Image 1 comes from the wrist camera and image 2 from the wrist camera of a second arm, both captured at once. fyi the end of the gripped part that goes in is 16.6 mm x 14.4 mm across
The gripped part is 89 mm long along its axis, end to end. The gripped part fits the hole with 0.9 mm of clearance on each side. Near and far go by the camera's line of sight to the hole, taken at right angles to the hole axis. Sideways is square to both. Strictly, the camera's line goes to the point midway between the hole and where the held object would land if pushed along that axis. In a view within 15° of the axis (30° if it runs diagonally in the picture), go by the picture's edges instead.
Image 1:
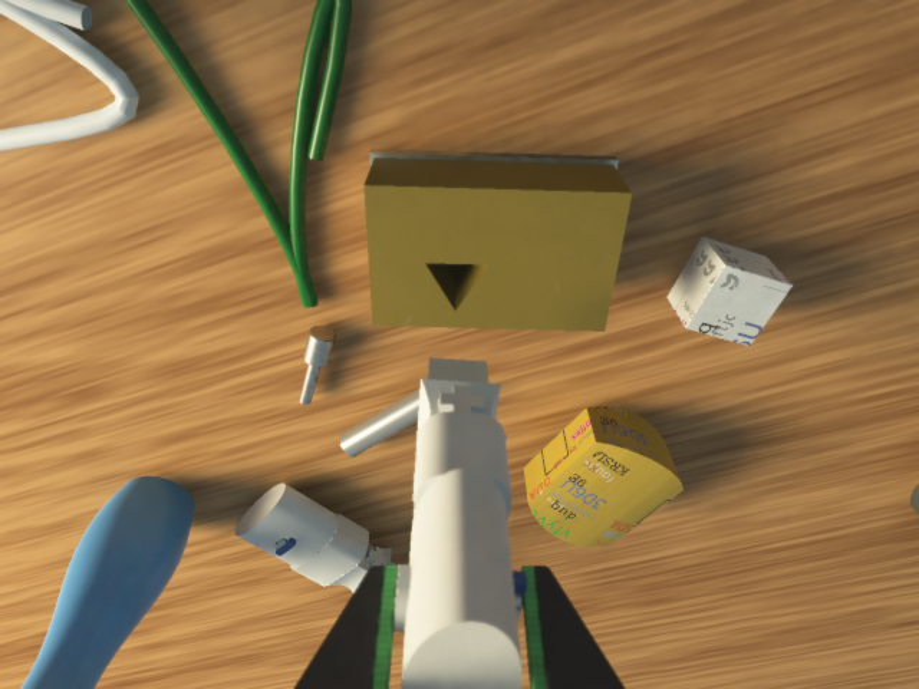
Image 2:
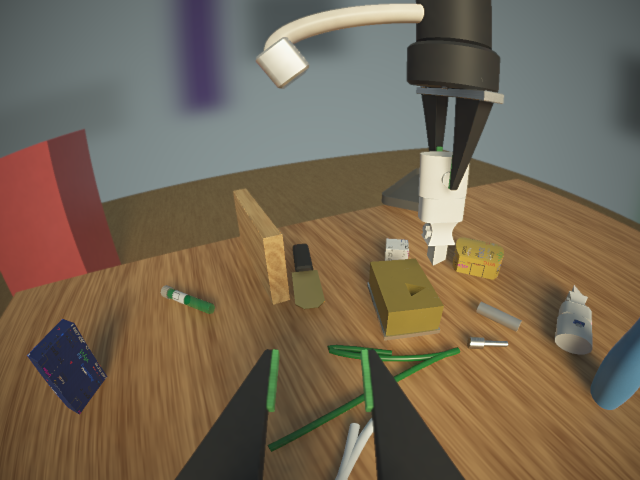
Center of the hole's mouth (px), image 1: [456, 280]
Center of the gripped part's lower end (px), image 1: [456, 372]
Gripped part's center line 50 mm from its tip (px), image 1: [458, 506]
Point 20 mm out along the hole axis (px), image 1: [455, 313]
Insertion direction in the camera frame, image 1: [0.00, -0.56, 0.83]
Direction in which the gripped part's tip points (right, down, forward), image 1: [-0.01, -0.56, 0.83]
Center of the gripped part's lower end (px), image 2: [434, 260]
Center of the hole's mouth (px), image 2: [414, 288]
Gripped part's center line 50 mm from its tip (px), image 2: [441, 204]
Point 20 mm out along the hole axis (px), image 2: [417, 269]
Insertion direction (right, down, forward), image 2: [0.04, 0.89, 0.46]
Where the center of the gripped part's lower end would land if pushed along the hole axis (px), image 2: [430, 286]
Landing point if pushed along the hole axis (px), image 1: [456, 322]
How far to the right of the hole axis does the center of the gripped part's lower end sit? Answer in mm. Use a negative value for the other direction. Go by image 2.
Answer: 14.0
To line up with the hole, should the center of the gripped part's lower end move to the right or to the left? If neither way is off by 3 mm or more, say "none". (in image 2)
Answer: Left
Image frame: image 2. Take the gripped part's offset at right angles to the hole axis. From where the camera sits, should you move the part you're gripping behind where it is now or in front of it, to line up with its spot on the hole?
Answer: In front
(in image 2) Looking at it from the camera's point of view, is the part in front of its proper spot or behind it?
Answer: behind
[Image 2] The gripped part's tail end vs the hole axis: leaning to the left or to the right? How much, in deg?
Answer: Left, 0.9°
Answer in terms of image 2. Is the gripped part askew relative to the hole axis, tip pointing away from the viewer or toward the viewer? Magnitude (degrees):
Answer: Toward, 0.2°
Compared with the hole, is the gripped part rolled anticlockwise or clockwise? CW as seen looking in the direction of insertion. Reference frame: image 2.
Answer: Clockwise
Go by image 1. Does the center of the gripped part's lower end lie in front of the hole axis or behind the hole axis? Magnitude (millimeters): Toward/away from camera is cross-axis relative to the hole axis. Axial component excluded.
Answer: Behind, 15.7 mm
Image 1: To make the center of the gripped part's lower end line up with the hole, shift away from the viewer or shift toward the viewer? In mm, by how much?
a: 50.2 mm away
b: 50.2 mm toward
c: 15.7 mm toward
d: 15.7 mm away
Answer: c
